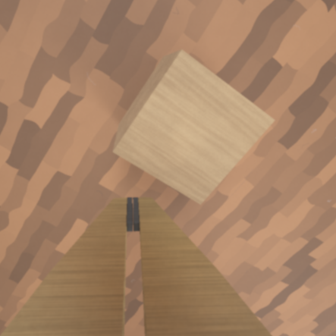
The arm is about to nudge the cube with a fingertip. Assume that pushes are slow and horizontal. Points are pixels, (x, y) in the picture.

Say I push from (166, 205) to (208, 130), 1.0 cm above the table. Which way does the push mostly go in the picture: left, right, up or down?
up

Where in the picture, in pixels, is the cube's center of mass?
(179, 122)

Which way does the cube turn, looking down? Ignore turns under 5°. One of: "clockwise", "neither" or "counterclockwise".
counterclockwise
